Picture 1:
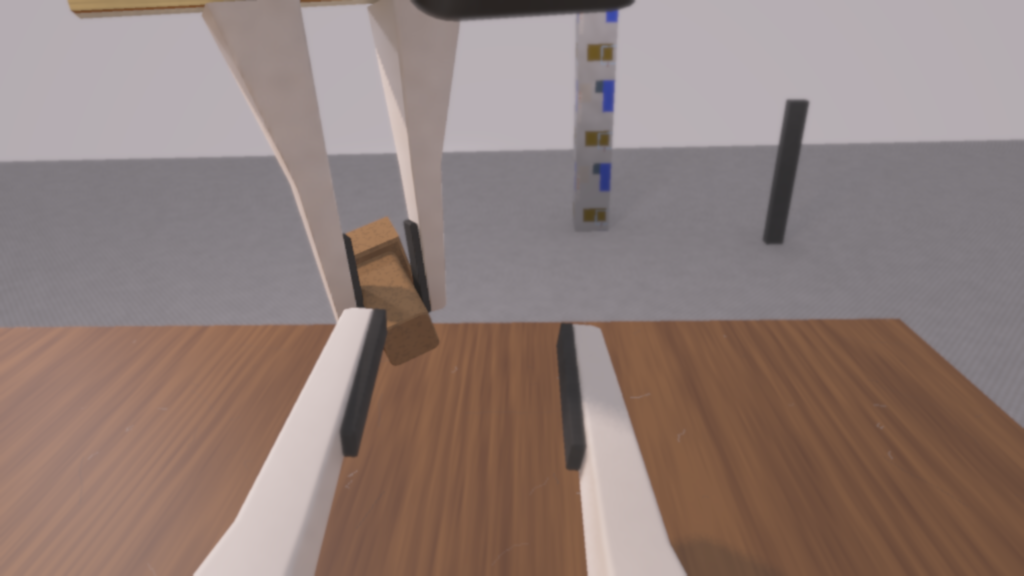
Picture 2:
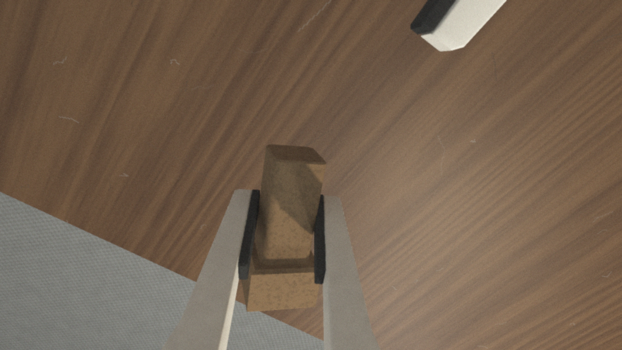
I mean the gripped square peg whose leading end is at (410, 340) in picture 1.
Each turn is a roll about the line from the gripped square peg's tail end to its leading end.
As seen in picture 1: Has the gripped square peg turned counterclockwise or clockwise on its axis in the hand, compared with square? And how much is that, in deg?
counterclockwise, 15°
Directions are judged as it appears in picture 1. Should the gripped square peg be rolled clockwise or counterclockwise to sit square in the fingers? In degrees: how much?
clockwise, 15°
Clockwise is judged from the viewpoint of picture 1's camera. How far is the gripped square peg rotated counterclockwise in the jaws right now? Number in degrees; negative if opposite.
15
